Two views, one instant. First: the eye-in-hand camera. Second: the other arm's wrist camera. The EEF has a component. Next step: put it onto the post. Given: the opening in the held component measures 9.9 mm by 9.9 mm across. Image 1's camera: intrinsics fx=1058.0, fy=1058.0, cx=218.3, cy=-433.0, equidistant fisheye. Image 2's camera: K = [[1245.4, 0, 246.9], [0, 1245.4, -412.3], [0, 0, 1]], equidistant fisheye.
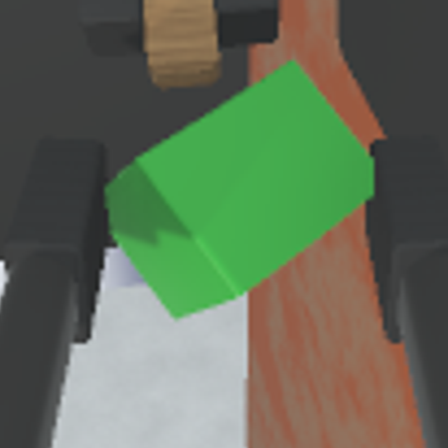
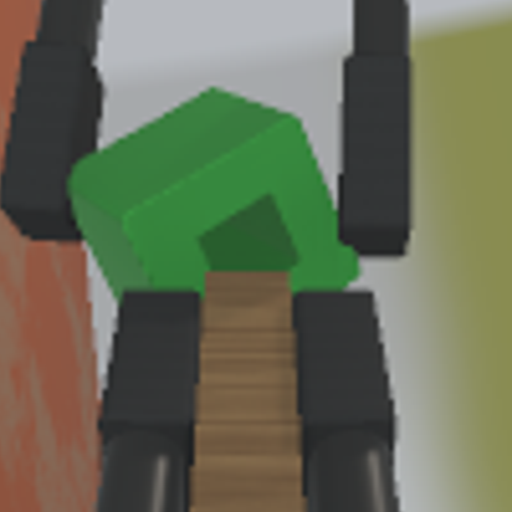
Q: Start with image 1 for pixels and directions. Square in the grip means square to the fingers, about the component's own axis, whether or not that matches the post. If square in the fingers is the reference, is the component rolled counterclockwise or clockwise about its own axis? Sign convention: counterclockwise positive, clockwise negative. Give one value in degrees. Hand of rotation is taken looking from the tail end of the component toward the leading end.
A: -25

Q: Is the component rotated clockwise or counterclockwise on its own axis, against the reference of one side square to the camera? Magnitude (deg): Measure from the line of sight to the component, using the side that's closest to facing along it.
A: 24 deg clockwise

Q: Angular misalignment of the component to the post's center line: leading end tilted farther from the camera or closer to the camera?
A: closer

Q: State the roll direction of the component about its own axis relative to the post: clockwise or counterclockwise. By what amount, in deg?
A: 20 deg clockwise

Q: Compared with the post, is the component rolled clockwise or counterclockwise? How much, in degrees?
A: 20 deg clockwise

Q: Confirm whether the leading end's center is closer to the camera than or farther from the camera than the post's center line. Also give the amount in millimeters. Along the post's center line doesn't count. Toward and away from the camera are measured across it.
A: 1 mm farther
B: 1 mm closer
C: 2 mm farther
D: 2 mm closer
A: D

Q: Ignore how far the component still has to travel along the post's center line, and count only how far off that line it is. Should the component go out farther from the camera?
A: Yes

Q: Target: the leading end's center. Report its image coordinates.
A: (187, 134)

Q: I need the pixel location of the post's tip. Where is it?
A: (185, 79)

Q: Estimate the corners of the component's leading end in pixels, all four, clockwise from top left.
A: (85, 202), (135, 158), (296, 55), (228, 114)

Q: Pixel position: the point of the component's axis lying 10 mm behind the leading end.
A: (238, 201)

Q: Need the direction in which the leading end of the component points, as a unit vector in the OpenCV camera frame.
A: [-0.58, -0.68, 0.45]

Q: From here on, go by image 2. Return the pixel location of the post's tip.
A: (247, 299)

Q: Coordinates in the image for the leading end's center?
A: (250, 250)

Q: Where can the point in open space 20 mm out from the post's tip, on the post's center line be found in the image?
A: (247, 209)

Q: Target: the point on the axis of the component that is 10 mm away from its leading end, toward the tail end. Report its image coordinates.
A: (205, 226)

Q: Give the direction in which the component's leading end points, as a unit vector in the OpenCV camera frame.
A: [0.50, -0.17, -0.85]

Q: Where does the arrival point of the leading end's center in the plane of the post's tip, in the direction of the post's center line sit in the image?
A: (250, 285)

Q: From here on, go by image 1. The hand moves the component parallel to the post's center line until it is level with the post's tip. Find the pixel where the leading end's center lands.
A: (182, 75)
